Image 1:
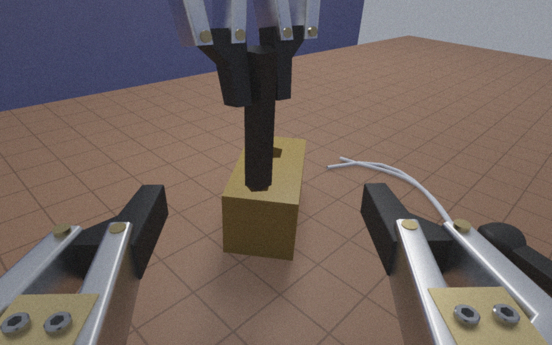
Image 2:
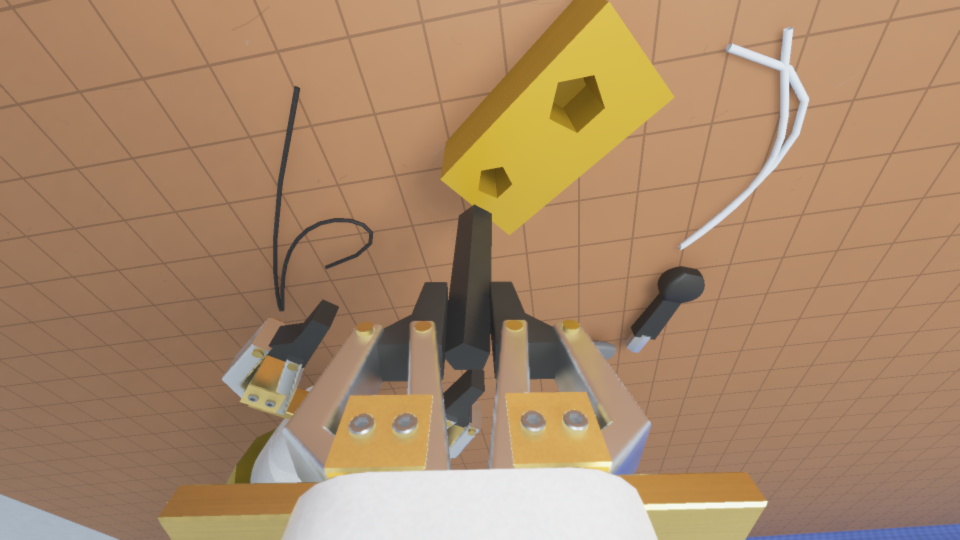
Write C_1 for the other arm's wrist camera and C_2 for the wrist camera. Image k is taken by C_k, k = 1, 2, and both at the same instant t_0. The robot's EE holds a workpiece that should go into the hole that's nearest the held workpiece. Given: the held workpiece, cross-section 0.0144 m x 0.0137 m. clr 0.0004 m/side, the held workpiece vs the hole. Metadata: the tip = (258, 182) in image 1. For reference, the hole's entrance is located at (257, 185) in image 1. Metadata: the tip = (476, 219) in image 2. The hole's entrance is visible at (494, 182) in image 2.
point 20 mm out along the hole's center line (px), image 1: (258, 155)
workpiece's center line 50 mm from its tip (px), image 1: (259, 95)
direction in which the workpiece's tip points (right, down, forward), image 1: [-0.04, 0.83, 0.56]
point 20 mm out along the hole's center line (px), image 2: (496, 206)
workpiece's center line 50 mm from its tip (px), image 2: (470, 305)
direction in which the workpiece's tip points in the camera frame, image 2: [0.03, -0.68, 0.73]
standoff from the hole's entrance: 11 mm
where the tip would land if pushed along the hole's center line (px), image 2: (475, 206)
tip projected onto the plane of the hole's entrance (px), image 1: (257, 199)
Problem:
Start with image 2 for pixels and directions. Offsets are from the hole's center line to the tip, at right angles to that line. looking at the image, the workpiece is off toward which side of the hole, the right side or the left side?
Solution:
the left side
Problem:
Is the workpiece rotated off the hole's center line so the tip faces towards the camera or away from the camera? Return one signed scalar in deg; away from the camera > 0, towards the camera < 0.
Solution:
-3
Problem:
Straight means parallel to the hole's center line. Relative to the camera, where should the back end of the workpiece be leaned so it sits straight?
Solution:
Toward the camera
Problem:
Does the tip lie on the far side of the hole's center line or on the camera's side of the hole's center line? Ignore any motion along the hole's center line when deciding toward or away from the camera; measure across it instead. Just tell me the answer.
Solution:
far side
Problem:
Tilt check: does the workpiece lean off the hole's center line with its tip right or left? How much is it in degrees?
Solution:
right, 3 deg
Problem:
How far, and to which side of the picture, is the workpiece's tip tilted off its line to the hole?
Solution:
3° to the right
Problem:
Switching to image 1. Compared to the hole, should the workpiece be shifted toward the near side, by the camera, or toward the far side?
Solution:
Toward the far side, 14 mm.
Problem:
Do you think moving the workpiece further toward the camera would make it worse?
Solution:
Yes
